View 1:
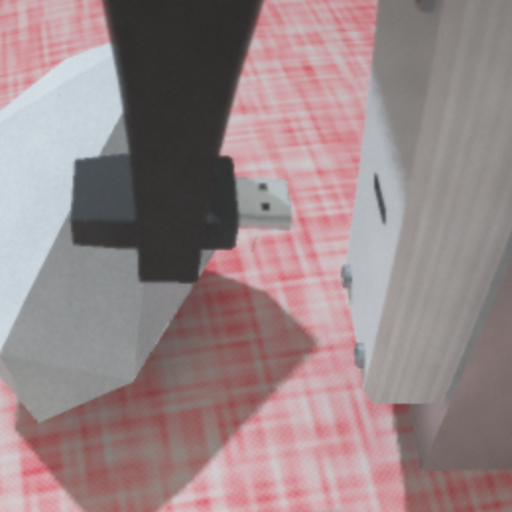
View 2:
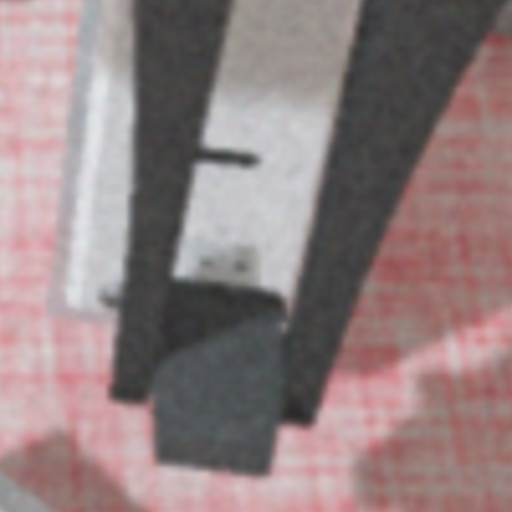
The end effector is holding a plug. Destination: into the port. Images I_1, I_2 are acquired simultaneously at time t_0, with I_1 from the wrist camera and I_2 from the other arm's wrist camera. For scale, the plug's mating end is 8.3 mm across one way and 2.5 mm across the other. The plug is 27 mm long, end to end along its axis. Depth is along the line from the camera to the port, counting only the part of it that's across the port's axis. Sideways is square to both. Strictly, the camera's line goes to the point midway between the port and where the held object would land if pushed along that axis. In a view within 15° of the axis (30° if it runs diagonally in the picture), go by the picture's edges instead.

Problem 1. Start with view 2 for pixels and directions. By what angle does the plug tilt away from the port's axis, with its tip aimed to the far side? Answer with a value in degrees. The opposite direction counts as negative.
+7
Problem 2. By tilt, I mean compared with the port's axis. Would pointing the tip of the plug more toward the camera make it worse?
No
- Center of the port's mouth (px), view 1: (379,198)
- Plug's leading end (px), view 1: (288,204)
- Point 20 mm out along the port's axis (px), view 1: (225,201)
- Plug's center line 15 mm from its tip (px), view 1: (170,200)
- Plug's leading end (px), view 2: (223,248)
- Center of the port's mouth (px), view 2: (220,157)
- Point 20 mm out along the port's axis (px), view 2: (211,310)
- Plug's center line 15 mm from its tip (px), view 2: (218,359)
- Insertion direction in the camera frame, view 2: [0.08, -0.69, 0.72]
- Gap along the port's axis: 0.0119 m
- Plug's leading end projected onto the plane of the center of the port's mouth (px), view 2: (228,159)
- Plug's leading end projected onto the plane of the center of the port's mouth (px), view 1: (380,204)
